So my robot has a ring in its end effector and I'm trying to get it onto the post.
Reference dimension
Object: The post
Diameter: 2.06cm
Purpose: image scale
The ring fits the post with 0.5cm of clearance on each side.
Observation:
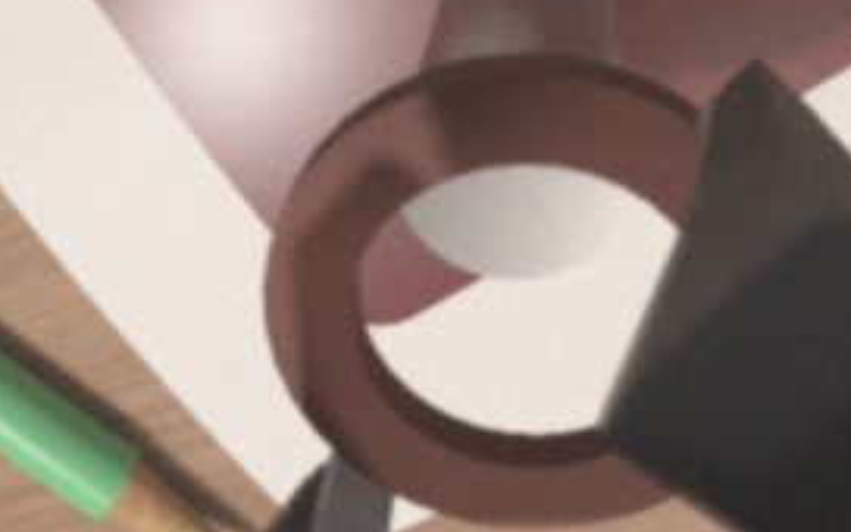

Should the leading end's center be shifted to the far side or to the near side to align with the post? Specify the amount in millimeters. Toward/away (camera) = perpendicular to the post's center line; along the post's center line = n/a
11 mm to the near side
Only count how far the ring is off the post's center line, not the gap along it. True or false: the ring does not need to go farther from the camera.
True
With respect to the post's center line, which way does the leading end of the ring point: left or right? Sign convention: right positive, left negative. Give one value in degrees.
0
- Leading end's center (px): (531, 296)
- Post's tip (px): (513, 176)
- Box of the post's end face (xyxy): [393, 64, 632, 279]
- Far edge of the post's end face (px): (507, 279)
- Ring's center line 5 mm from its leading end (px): (530, 326)
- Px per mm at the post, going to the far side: 10.5
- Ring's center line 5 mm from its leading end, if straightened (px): (530, 326)
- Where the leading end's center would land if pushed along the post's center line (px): (532, 287)
